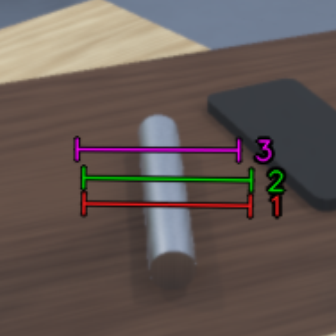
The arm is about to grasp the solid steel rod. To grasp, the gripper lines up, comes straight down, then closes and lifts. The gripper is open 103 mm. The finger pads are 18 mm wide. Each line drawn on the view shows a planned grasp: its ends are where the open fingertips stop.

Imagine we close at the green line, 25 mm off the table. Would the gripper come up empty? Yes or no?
Yes
